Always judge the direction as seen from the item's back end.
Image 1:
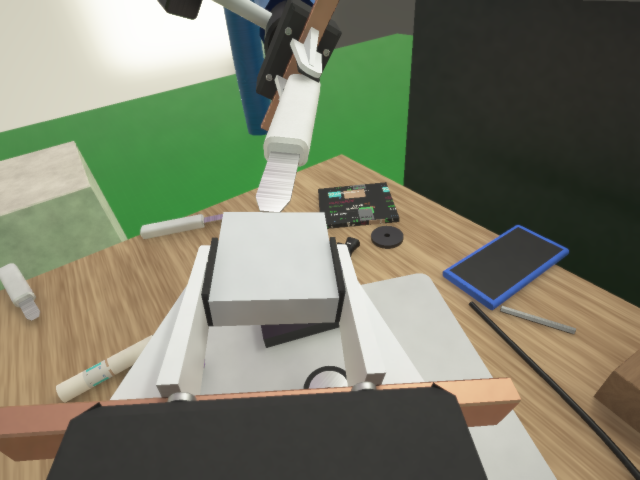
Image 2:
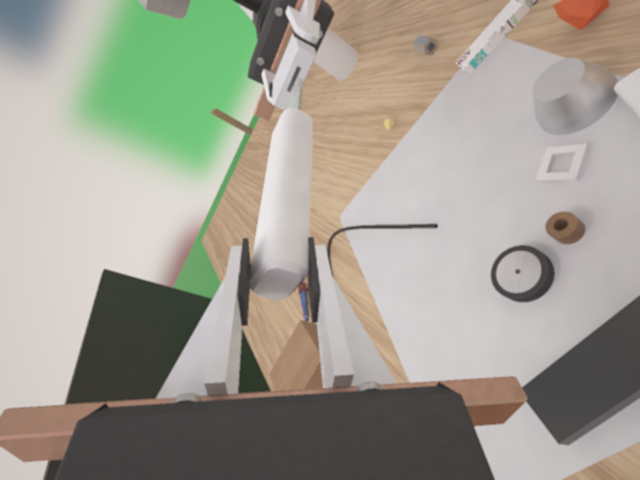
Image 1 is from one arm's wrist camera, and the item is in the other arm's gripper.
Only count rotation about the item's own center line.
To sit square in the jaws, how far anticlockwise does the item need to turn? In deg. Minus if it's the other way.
24
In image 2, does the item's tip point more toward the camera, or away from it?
away
